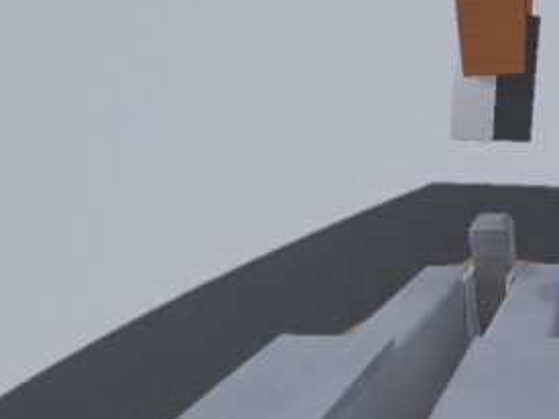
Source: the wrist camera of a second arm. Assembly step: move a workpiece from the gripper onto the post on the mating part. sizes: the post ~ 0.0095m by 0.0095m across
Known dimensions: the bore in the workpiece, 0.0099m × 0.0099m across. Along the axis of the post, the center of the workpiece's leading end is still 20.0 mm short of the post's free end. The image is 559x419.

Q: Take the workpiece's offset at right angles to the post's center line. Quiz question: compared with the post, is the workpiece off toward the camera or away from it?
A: Toward it

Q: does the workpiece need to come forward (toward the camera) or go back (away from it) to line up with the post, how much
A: back, 3.1 mm

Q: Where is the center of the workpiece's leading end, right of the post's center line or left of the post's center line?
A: right

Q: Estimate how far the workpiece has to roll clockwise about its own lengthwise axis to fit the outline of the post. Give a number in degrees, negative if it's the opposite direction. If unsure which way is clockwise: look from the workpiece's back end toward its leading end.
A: -15

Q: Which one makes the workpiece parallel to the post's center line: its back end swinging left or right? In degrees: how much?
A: left, 7°

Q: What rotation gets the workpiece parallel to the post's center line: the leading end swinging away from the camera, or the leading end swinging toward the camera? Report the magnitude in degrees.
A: away, 7°

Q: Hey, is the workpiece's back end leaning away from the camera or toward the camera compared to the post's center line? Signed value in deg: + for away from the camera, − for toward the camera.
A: 7

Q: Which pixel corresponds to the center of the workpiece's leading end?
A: (489, 139)

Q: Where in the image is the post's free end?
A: (491, 216)

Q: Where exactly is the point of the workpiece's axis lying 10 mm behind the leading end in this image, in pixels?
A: (492, 97)

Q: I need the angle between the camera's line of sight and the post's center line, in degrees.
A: 73°

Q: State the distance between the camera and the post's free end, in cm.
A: 15.1 cm

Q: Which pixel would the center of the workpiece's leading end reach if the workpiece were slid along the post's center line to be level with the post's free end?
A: (495, 220)

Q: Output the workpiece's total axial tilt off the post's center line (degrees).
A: 9°
